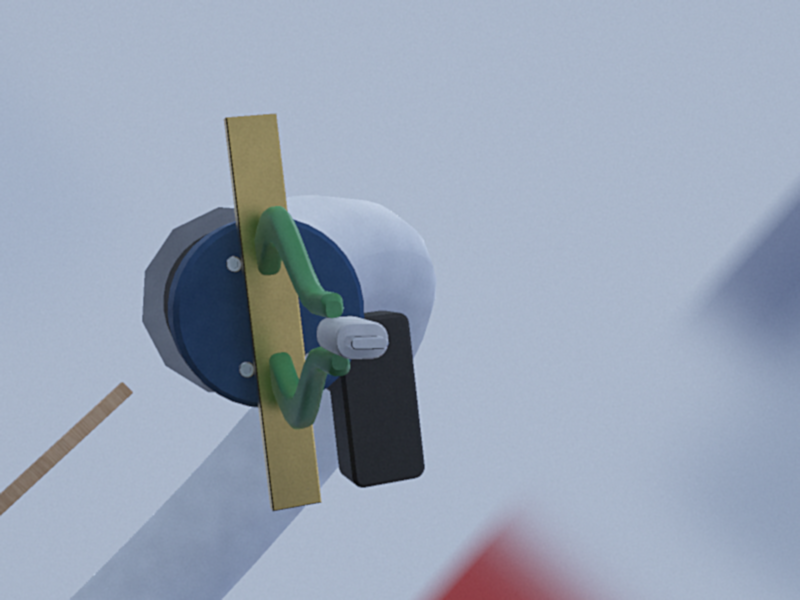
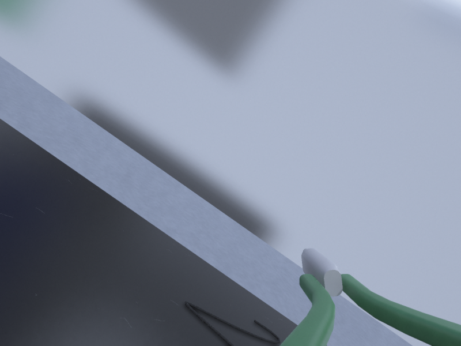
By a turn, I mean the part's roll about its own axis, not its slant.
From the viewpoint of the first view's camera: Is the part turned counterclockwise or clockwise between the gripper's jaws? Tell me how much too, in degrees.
Clockwise, 6°
